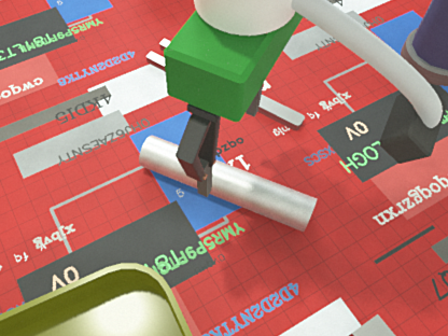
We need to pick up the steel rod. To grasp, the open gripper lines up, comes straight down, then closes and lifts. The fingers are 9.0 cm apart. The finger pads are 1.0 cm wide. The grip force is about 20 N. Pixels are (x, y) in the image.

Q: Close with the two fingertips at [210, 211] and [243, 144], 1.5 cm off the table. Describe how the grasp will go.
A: It's held firmly, and lifts cleanly.
